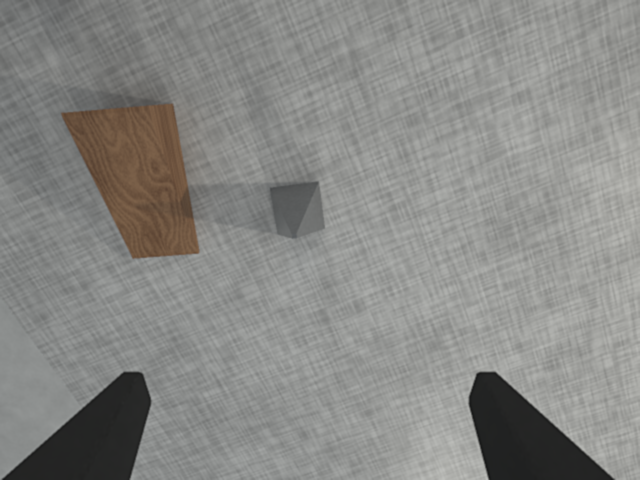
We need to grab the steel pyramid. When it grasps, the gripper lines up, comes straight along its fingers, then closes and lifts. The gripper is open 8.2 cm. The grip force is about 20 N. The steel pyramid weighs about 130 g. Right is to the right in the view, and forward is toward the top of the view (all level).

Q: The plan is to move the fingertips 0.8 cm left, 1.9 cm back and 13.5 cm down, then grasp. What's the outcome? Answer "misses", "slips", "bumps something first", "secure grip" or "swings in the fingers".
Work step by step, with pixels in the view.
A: Open fingertips: [224, 259] and [370, 260]
Their height above the table: 2.4 cm
Way in: clear.
Between the pads: nothing. They close 0.9 cm to the side of it.
Answer: misses
